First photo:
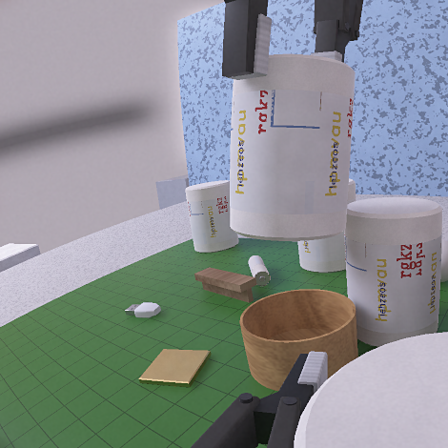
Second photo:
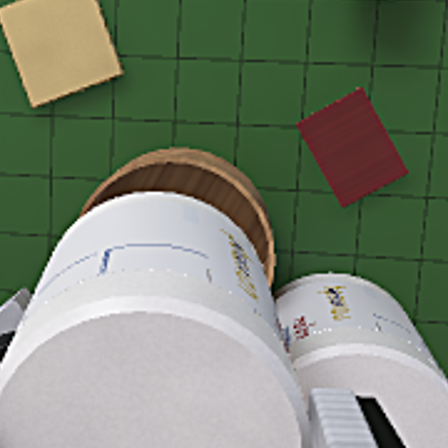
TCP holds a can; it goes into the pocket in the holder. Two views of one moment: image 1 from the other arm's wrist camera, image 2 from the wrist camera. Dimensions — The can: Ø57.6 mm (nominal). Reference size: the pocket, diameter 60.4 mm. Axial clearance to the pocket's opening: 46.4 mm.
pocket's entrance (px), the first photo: [297, 312]
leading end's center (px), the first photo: [288, 228]
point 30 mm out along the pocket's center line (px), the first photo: [291, 259]
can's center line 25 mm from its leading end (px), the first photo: [289, 178]
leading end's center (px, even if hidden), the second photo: [155, 298]
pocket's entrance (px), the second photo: [171, 259]
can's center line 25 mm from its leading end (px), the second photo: [152, 335]
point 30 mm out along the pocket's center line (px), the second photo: [161, 282]
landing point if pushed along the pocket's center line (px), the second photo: [171, 259]
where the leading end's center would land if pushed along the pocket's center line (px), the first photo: [297, 312]
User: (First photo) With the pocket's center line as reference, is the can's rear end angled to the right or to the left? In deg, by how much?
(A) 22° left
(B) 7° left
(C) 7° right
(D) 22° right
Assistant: C
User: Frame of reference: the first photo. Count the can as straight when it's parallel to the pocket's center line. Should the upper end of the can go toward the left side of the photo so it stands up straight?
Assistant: Yes
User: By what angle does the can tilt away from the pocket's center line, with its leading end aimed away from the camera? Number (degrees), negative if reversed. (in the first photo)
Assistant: -1
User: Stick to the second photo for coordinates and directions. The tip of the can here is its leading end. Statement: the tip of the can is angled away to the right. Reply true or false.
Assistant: false
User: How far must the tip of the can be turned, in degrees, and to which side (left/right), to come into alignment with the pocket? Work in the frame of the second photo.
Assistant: 5 degrees, right
